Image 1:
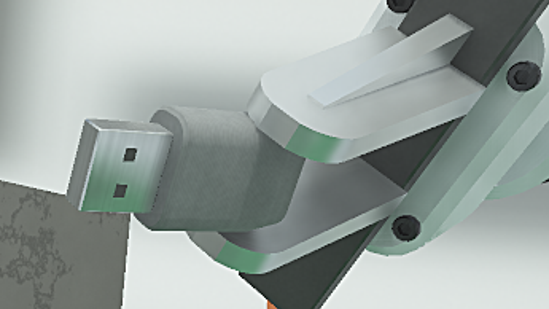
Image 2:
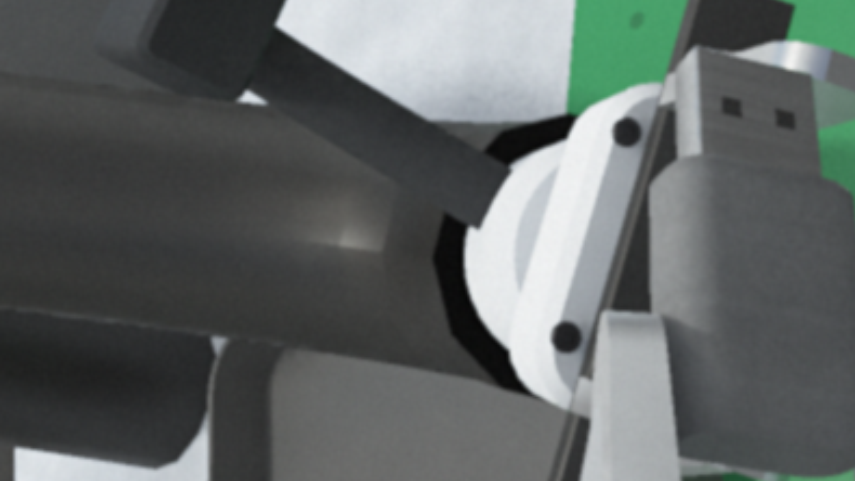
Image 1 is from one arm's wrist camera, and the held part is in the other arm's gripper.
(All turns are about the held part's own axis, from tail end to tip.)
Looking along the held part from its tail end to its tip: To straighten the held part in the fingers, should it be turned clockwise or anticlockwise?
Anticlockwise
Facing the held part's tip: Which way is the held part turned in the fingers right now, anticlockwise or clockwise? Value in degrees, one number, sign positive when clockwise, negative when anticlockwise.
-17
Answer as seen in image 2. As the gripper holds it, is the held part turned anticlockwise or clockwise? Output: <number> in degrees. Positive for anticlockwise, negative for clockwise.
-17
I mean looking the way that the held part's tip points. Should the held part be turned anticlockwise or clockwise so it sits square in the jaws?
Anticlockwise
